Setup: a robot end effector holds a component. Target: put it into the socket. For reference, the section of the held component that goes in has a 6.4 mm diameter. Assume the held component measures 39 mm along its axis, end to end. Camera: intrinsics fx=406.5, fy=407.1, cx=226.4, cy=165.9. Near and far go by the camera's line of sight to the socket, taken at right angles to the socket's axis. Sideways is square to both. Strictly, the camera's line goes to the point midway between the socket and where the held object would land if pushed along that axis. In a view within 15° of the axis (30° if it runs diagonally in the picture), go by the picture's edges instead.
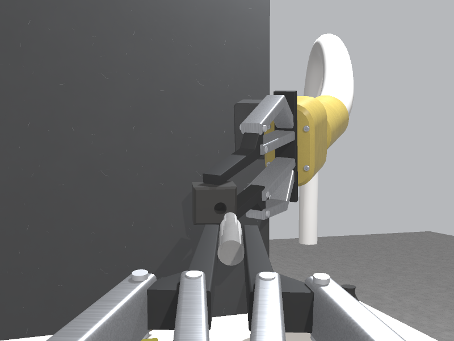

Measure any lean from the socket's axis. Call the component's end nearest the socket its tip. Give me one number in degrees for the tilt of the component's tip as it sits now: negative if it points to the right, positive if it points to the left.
-9°

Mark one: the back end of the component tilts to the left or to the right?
left

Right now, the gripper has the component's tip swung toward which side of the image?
Right

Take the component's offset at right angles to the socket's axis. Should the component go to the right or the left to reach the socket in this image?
The left

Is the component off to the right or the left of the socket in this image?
The right

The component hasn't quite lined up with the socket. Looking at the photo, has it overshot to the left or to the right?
It has overshot to the right.

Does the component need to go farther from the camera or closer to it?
Farther from the camera, by 4 mm.
